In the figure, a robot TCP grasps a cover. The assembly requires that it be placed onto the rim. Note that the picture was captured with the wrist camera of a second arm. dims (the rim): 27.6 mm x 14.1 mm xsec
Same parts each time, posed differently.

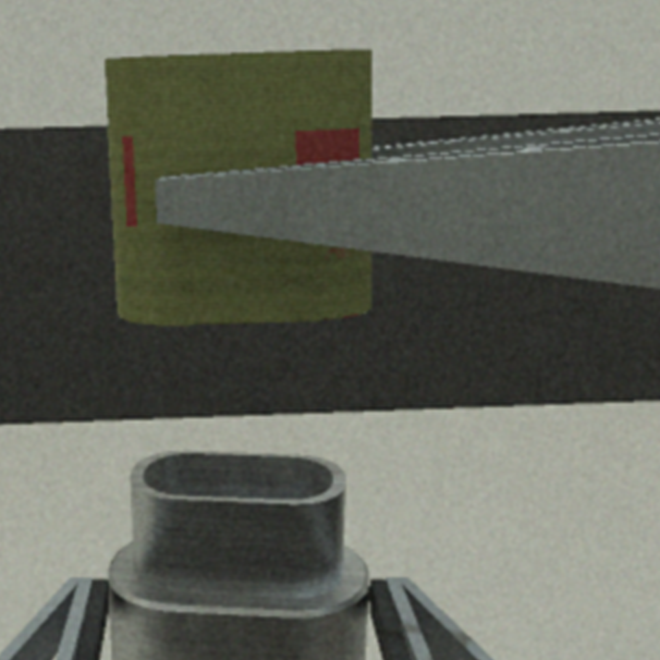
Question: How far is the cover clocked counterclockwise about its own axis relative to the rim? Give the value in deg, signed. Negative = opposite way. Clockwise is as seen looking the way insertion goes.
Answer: 6

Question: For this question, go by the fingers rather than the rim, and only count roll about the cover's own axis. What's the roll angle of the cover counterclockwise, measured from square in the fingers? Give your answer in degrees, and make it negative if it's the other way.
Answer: 20

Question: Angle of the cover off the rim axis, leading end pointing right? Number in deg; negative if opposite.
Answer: 1

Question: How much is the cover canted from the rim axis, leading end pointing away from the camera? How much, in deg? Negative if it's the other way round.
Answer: -8
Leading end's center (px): (244,309)
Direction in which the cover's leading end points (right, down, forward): [0.03, 0.97, 0.26]
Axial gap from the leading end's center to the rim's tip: 20 mm

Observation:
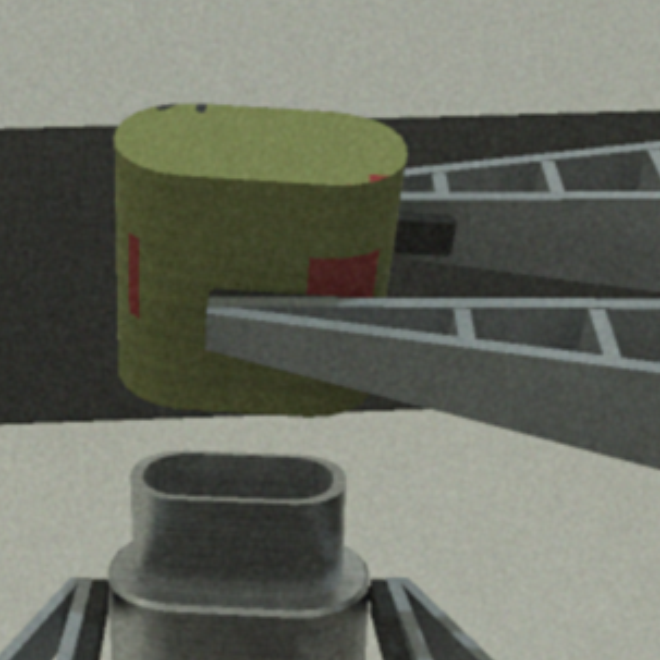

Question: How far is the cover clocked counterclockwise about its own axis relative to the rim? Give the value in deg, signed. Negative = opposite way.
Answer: 2

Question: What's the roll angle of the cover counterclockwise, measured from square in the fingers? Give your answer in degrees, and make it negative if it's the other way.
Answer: 0

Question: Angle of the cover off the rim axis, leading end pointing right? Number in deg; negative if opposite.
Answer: -3

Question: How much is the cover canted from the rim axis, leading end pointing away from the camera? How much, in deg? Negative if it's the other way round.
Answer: 15
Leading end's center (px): (245,370)
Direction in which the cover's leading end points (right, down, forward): [-0.03, 0.79, 0.61]
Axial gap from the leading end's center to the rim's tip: 14 mm

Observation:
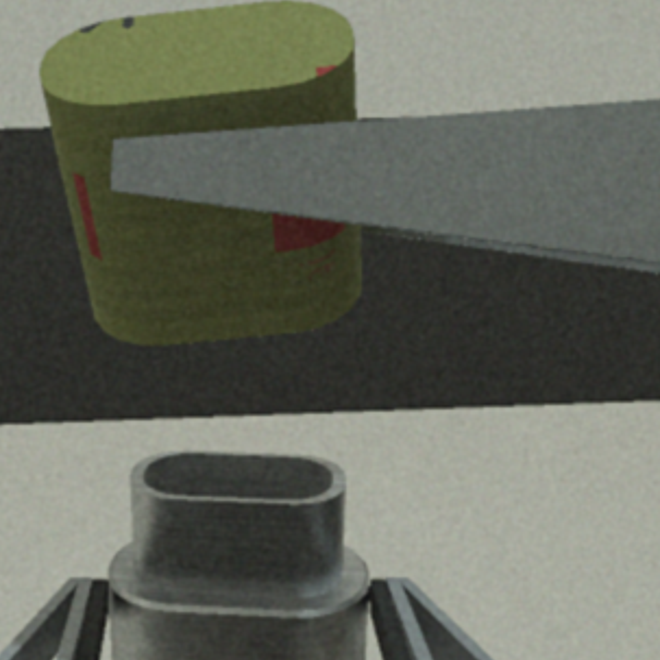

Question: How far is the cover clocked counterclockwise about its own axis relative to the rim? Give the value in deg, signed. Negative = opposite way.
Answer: 6

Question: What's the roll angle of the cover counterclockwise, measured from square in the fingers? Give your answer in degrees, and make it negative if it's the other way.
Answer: 17

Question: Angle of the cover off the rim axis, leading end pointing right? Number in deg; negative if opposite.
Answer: 5

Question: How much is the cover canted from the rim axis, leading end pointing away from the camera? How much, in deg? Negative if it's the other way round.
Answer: 21
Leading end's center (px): (226,290)
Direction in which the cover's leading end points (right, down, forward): [0.11, 0.72, 0.69]
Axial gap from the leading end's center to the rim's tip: 25 mm

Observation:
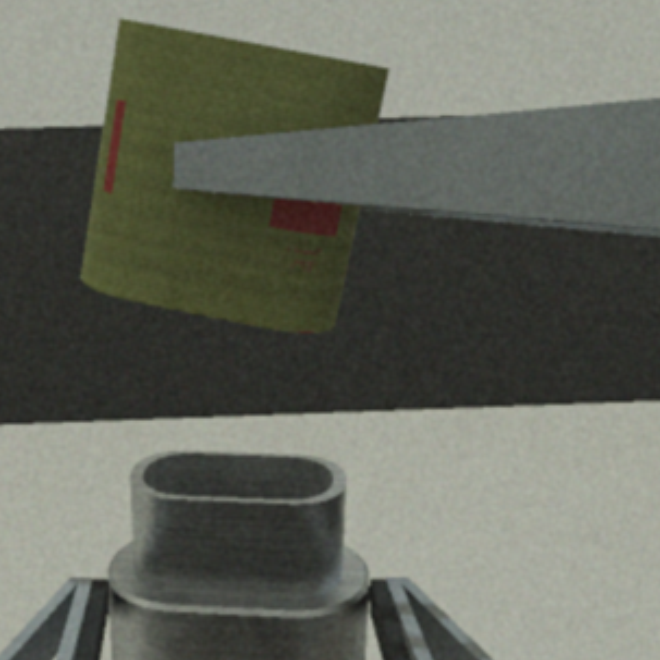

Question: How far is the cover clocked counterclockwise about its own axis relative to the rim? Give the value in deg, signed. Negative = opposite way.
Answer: -2

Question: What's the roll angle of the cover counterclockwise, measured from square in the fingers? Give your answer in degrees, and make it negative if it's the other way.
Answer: 2

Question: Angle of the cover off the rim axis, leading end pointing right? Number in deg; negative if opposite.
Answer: -11

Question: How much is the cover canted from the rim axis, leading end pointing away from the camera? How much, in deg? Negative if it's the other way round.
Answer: -6
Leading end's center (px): (208,300)
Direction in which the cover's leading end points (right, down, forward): [-0.18, 0.94, 0.28]
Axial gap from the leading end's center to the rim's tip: 22 mm

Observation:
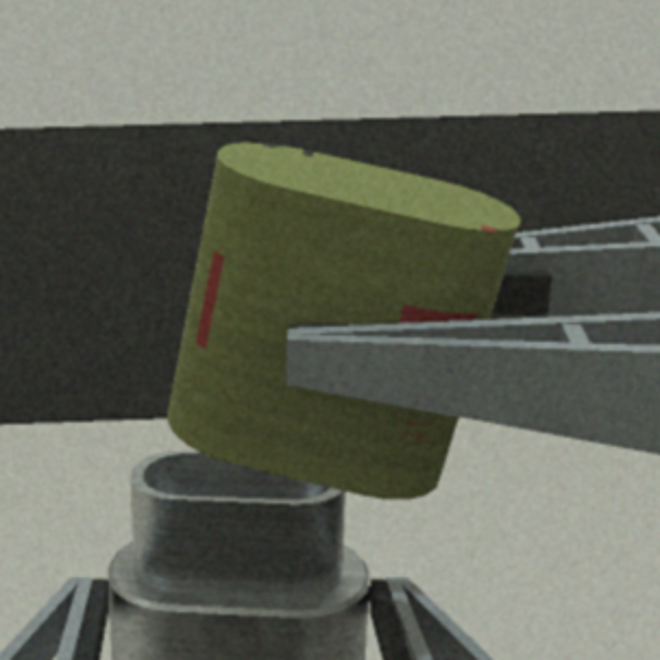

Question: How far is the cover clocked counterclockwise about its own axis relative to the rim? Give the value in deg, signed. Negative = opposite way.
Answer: -3

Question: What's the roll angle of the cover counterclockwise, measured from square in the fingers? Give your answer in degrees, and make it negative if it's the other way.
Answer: -3

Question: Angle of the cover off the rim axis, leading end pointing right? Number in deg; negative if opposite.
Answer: -11

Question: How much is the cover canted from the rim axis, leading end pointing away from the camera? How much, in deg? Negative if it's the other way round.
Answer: 2
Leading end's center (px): (303,444)
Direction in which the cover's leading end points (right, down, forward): [-0.19, 0.89, 0.42]
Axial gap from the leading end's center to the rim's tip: 10 mm

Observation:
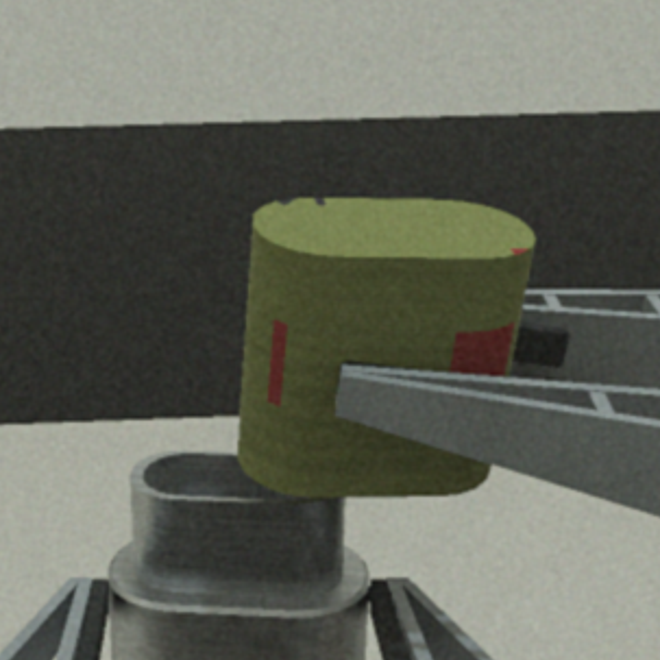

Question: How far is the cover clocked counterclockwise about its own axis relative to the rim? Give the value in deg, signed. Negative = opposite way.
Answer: 11

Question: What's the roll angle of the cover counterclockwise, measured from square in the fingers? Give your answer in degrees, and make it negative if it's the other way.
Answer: 12

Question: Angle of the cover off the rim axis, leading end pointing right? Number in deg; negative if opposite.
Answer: -4

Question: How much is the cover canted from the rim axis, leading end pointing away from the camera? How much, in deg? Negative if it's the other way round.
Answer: 6
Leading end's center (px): (363,458)
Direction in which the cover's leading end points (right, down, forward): [-0.05, 0.87, 0.49]
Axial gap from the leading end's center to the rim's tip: 3 mm

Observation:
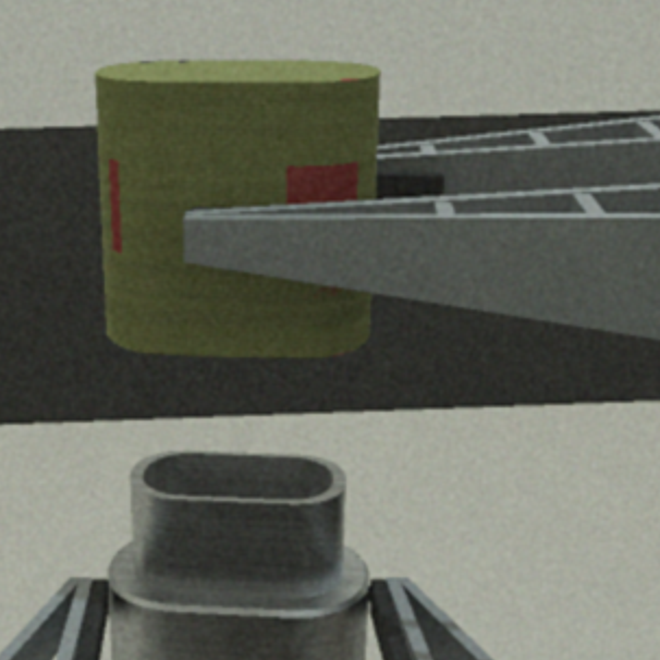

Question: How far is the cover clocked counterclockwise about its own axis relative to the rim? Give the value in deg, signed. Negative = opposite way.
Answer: 0

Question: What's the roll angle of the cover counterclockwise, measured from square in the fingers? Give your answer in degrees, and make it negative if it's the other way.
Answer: 0

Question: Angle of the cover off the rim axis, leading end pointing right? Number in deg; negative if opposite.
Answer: 0

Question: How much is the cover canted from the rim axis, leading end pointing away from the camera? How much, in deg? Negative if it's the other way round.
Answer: 0
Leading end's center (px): (237,331)
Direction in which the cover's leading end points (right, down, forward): [0.01, 0.92, 0.39]
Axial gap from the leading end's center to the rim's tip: 19 mm

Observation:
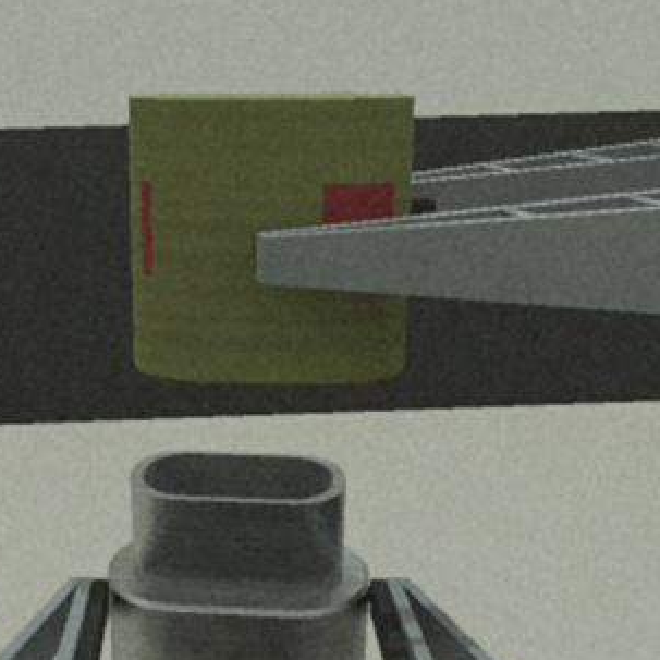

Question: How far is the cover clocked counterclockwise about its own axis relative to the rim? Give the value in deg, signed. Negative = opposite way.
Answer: 0

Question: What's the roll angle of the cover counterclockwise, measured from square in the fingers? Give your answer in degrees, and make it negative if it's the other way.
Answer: -17

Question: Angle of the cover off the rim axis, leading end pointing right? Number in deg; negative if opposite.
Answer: 0

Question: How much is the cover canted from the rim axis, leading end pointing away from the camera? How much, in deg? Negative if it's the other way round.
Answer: -7
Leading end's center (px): (268,363)
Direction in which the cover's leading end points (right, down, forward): [0.01, 0.96, 0.28]
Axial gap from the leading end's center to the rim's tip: 17 mm
